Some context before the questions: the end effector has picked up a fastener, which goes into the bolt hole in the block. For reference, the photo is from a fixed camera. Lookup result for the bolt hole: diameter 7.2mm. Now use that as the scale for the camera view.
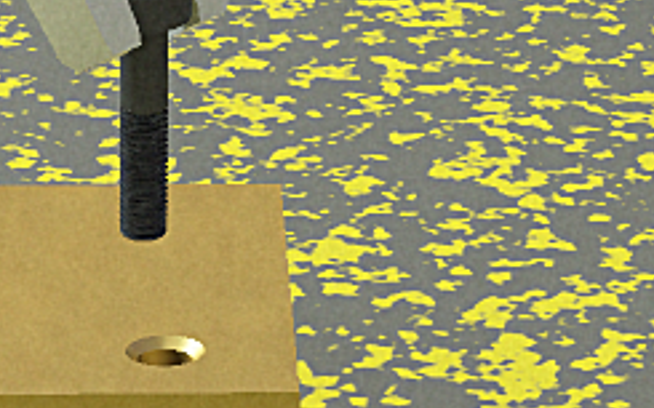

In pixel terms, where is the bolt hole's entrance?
[164, 350]
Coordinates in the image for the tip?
[143, 230]
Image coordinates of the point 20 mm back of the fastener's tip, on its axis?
[144, 85]
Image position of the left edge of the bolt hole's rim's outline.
[135, 350]
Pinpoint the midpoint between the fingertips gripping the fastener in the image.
[153, 42]
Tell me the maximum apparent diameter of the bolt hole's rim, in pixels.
57
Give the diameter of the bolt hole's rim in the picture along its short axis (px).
23
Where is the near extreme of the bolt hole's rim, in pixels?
[164, 362]
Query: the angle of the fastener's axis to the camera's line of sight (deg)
61
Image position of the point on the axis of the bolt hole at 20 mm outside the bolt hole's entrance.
[163, 200]
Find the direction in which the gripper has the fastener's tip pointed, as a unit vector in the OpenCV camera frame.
[-0.01, 0.91, 0.42]
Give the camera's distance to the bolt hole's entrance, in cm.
43.8 cm
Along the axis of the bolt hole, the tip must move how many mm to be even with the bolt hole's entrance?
16.4 mm
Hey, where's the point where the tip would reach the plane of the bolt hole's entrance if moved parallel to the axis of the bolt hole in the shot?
[144, 354]
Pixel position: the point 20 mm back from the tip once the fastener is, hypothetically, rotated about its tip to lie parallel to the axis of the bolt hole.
[141, 76]
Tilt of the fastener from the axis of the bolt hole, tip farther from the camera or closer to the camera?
Farther
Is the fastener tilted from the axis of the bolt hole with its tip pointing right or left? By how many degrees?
1° left
